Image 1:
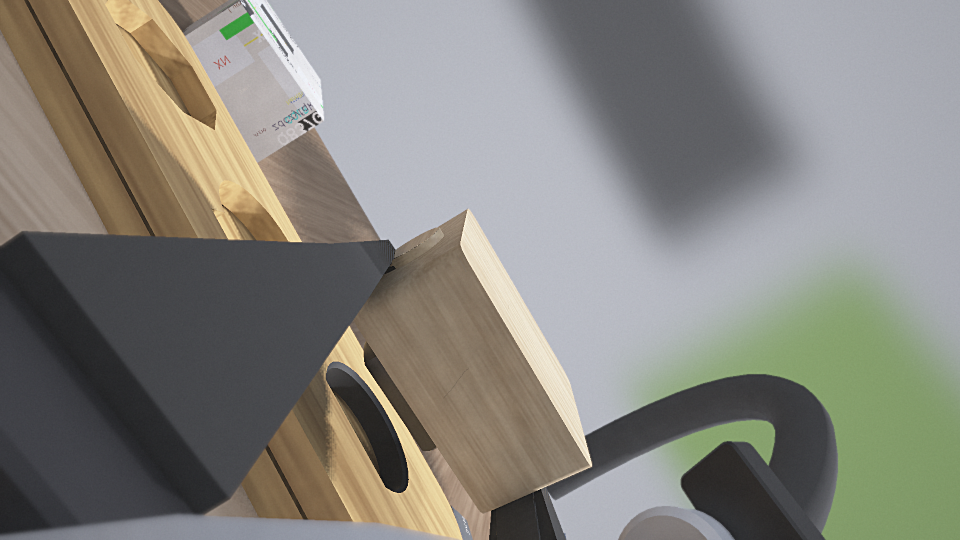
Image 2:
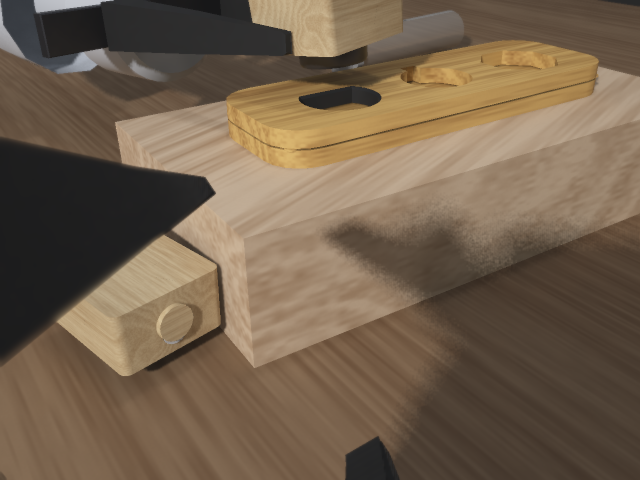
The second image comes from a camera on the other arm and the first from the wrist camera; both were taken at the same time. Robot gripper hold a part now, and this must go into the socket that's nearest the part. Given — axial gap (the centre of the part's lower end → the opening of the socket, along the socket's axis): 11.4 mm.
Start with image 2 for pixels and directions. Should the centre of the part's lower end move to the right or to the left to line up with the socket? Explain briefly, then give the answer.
Leading end at [333, 61], socket at [339, 97]
Gap along the axis ≈ 11.4 mm
Pushed straight in, it lands at [333, 90]
Its miss has a component of 6.1 px to the left
Scale that way ≈ 2.61 px/mm
Offset = 6.1 / 2.61 = 2.3 mm
So: Right
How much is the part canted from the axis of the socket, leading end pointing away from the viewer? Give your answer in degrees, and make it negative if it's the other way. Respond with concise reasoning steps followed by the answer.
If it were straight, the part would be seen about 76° from end-on
It's seen about 79° from end-on
Its tail end leans 79 - 76 = 3° away from the viewer, so its leading end points toward the viewer
So: -3
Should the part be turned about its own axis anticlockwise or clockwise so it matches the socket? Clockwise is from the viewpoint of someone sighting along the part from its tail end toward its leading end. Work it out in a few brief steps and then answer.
Across its leading end, its midline runs from [313, 60] to [354, 62]
Matched to the socket, that would run from [320, 58] to [348, 64]
So it's rolled about 19° anticlockwise
So: Clockwise
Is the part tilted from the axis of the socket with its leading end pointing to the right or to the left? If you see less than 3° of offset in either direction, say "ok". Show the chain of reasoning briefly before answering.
Leading end at [333, 61]
20 mm back along its center line: [327, 6]
If it were straight, that would be at [333, 6]
The difference has a component of 5.2 px to the left
At about 2.73 px/mm, that's 5.2 / 2.73 = 1.9 mm
Its tail end leans asin(1.9 / 20) = 5° that way, so its leading end points to the right
So: Right
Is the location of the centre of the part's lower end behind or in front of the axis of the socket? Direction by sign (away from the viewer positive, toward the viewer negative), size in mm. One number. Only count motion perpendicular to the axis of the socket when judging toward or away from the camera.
8.4
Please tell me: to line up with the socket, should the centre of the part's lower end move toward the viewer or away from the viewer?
Toward
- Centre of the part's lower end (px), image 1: [399, 391]
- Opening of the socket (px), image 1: [369, 425]
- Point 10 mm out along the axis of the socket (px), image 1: [409, 401]
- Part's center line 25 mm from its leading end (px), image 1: [508, 334]
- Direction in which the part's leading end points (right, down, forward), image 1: [-0.87, 0.47, 0.15]
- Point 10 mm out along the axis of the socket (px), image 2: [339, 71]
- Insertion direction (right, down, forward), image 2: [0.02, 0.87, 0.49]
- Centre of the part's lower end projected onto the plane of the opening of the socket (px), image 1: [351, 420]
